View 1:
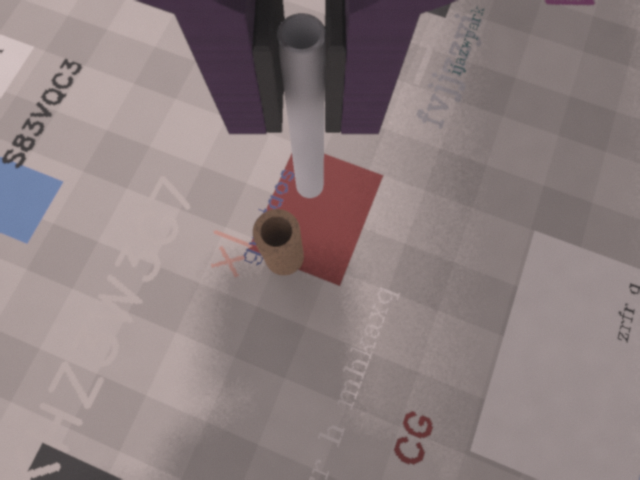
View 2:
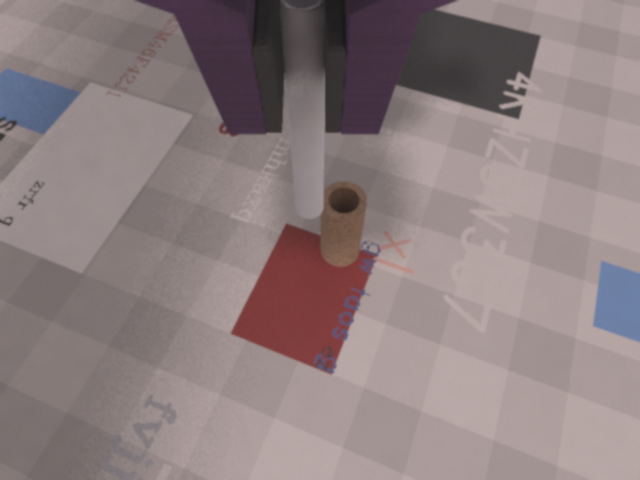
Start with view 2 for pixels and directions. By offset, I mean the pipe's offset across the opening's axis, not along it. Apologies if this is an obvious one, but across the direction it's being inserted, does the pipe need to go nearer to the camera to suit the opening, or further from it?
further
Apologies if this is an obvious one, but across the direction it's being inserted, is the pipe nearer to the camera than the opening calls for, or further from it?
nearer
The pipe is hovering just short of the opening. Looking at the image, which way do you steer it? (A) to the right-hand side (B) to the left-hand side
A
